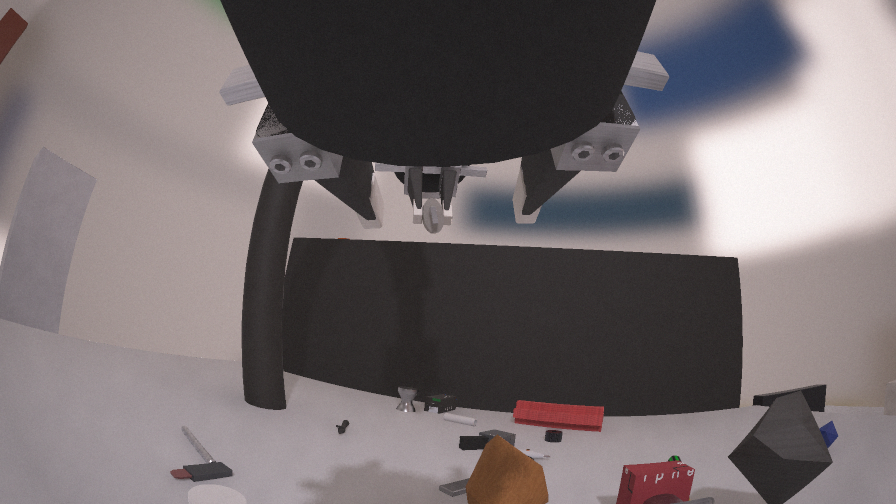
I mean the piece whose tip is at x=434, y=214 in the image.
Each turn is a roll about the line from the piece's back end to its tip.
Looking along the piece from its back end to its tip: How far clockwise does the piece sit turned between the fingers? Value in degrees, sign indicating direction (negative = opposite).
+12
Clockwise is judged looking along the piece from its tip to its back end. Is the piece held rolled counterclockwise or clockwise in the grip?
Counterclockwise
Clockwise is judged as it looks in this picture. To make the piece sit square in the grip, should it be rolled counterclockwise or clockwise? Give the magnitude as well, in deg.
12° clockwise
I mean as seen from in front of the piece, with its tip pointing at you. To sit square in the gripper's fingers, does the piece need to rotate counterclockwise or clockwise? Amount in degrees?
12° clockwise
